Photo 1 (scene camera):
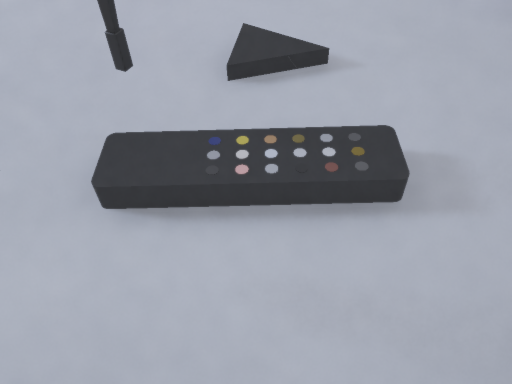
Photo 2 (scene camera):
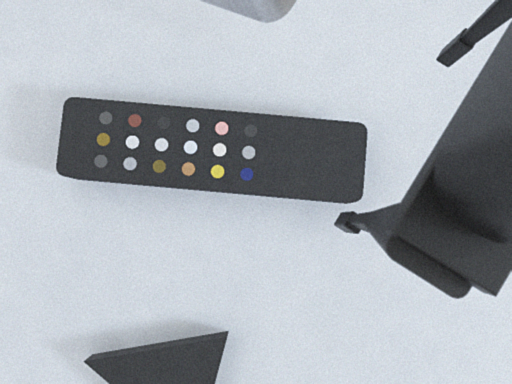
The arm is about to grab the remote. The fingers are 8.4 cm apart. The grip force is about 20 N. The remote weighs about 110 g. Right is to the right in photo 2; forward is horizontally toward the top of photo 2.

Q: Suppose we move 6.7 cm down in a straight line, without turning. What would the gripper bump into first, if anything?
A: The table
